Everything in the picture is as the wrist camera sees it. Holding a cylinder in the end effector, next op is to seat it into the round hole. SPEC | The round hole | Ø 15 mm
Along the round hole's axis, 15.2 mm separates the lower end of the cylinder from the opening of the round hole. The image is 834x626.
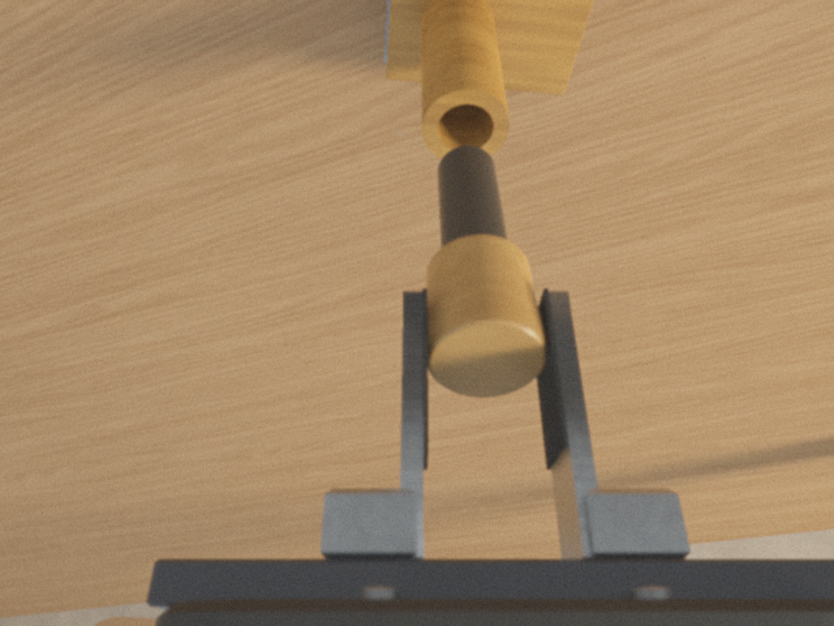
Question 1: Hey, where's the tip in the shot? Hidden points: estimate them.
[465, 168]
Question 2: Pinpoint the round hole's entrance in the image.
[465, 128]
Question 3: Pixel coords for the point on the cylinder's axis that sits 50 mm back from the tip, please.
[481, 308]
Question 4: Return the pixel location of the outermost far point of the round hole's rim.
[467, 151]
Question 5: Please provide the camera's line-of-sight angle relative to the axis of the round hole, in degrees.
36°
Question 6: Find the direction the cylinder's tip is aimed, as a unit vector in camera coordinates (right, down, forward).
[0.00, -0.71, 0.70]
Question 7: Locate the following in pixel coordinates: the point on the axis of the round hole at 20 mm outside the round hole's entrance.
[469, 178]
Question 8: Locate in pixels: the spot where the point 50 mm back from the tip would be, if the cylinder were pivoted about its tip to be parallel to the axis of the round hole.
[478, 329]
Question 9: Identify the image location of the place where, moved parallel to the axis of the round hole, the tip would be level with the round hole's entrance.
[463, 131]
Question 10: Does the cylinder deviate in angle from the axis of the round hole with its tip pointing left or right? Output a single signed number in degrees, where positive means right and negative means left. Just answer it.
-1
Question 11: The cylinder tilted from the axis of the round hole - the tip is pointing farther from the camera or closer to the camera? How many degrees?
Farther, 7°
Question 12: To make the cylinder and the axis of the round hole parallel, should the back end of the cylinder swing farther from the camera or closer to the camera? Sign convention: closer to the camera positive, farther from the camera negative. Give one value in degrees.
-7
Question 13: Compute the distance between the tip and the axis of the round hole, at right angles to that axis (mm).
1 mm
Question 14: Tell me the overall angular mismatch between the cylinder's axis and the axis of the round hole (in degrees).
7°
